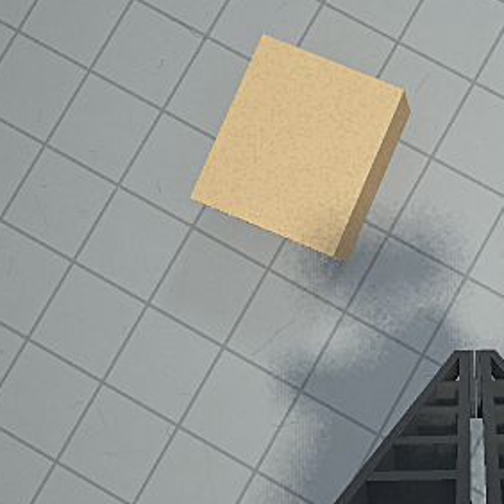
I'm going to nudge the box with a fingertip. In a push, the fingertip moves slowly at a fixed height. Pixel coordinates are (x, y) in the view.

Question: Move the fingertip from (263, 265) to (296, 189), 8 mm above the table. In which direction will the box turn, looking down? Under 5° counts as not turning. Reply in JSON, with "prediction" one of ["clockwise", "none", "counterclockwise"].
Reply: {"prediction": "none"}
